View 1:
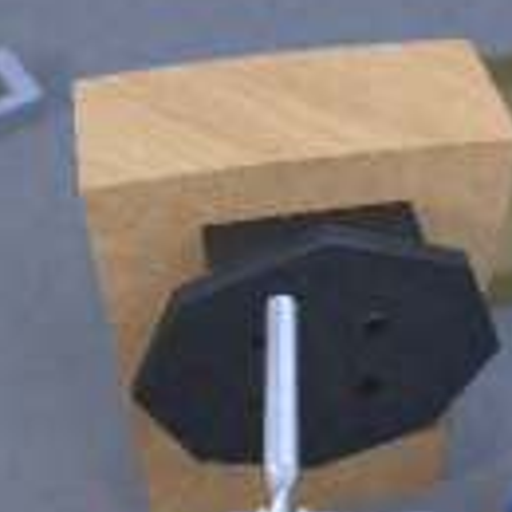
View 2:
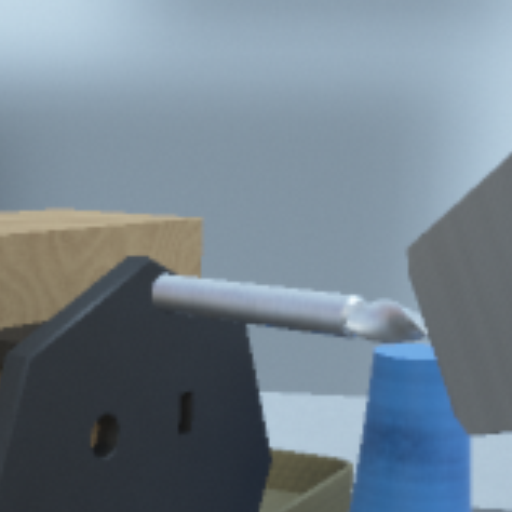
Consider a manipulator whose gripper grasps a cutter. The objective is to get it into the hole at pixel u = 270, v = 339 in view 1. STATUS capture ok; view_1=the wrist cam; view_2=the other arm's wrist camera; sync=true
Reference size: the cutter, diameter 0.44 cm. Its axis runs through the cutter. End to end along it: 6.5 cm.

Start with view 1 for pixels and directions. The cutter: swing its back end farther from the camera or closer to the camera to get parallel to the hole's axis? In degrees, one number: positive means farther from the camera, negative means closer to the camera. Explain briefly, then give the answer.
If it were straight, the cutter would be seen about 51° from end-on
It's seen about 49° from end-on
Its back end leans 51 - 49 = 2° closer to the camera, so its leading end points farther from the camera
=> 2
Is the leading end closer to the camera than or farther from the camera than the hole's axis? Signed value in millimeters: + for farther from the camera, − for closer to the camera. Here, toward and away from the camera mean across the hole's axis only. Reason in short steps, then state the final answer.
View 1: leading end at (281, 303), hole at (270, 339)
View 2: leading end at (162, 292), hole at (105, 436)
Let g be the gap along the axis, d the offset away from view 1's camera, and s the offset to the right in view 1
s ≈ 2.9 mm
In view 1 it looks -4.8 mm out along the axis: 0.79 g + 0.61 d - 0.01 s = -4.8
In view 2 it looks -18.1 mm across the axis (down is positive): 0.91 d - 0.42 s = -18.1
Solving: g = 8.3 mm, d = -18.6 mm
=> -18.6
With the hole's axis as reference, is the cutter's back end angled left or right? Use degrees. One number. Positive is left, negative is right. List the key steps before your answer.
Leading end at (281, 303)
30 mm back along its center line: (281, 482)
If it were straight, that would be at (324, 480)
The difference has a component of 42.2 px left
At about 7.85 px/mm, that's 42.2 / 7.85 = 5.4 mm
Its back end leans asin(5.4 / 30) = 10° that way, so its leading end points right
=> 10
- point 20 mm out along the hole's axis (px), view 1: (293, 440)
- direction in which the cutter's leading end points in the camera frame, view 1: [0.00, -0.88, 0.48]
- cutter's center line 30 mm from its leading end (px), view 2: (365, 318)
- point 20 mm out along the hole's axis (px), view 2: (238, 461)
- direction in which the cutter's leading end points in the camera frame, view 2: [-0.68, -0.21, 0.70]
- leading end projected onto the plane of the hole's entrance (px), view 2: (107, 286)
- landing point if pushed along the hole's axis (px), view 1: (271, 261)
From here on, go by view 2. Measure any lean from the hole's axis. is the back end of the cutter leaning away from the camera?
no
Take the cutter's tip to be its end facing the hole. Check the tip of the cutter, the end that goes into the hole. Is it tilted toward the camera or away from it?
Away from it
